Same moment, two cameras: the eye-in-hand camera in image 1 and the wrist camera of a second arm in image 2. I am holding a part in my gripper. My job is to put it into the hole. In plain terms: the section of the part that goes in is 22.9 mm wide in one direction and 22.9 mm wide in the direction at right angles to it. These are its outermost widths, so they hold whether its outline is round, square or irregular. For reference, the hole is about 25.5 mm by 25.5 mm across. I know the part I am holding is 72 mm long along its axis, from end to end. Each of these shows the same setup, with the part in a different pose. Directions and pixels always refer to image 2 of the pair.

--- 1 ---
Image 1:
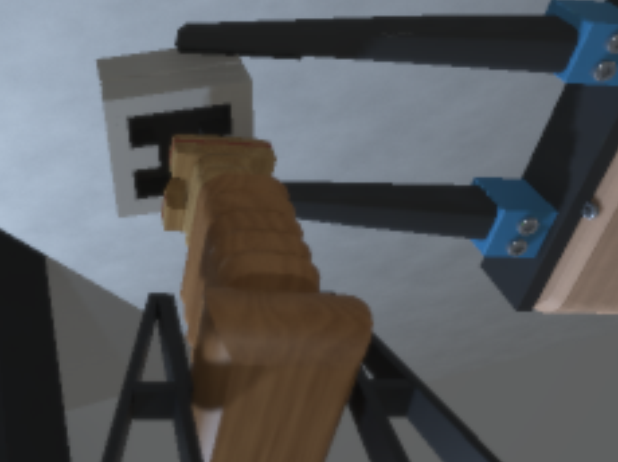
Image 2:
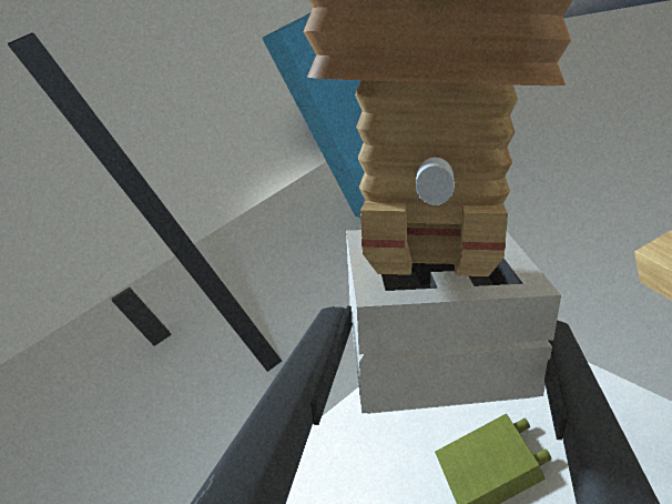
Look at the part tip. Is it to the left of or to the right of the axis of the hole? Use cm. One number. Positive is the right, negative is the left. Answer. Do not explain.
-0.2

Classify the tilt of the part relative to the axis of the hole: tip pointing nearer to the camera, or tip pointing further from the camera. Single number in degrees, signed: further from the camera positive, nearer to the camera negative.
-3

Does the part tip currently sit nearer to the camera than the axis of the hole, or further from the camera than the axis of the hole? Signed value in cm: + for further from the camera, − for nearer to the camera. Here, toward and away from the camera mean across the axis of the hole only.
-0.7
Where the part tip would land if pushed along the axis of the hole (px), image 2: (432, 273)
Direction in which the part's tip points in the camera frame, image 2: [-0.03, 0.88, 0.47]

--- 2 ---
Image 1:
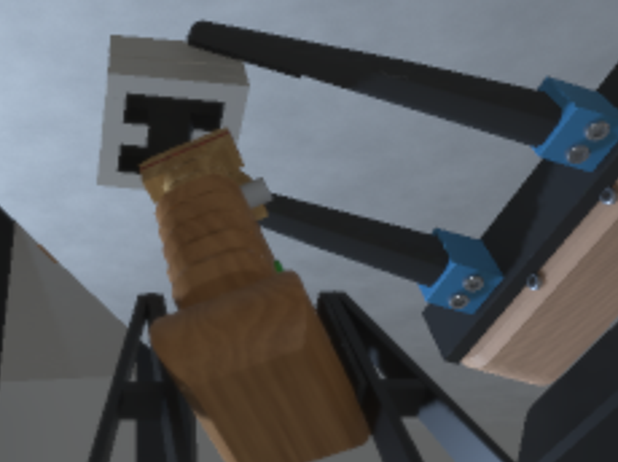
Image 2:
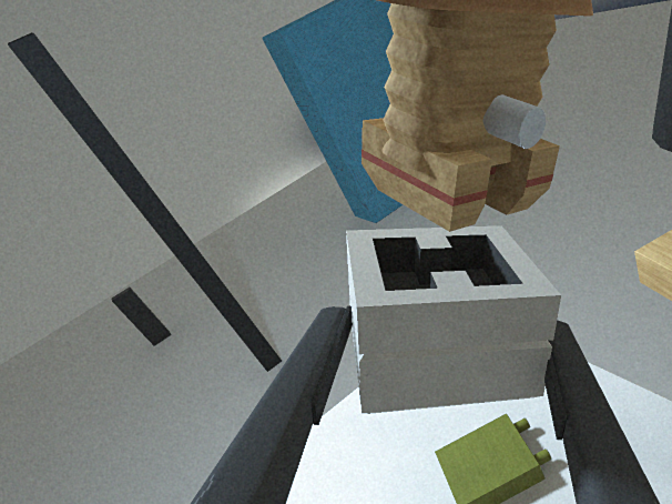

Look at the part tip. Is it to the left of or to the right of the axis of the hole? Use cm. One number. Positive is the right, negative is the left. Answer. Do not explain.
0.2

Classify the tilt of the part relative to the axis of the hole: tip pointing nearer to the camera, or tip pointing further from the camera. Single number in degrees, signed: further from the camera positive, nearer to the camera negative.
5

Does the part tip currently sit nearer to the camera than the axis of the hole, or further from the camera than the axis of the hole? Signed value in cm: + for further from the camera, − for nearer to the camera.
-0.6
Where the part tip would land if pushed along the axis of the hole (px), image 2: (449, 272)
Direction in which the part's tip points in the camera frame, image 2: [-0.11, 0.80, 0.59]
